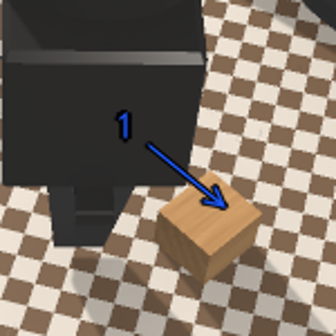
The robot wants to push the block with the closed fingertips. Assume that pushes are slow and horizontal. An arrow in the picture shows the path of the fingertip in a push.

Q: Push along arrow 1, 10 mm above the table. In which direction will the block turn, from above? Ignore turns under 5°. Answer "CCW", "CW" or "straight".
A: CW
